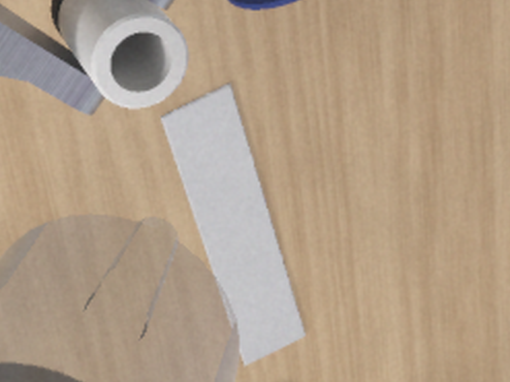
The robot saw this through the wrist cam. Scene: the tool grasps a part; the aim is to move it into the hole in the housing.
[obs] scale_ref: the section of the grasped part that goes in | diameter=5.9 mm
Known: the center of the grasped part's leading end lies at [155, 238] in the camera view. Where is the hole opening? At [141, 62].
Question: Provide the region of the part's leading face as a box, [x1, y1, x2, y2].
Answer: [132, 217, 178, 259]
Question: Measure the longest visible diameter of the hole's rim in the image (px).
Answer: 64 px
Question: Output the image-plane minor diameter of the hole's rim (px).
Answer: 57 px
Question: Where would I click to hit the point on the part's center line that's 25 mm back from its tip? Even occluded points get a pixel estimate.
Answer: [92, 364]
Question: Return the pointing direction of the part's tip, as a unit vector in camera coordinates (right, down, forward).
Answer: [0.33, -0.37, 0.87]
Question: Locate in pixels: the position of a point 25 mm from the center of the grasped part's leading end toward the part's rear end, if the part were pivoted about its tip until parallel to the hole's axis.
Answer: [237, 369]
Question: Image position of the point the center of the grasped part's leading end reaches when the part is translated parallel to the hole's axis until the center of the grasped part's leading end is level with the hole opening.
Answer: [102, 154]
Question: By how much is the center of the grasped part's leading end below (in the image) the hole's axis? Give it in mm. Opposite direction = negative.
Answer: 11.0
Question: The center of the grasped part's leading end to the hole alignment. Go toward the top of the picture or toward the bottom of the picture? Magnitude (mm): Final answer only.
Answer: up, 11.0 mm
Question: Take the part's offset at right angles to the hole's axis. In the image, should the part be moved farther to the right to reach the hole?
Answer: Yes
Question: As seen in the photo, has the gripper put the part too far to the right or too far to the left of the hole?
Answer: It has put it too far to the left.
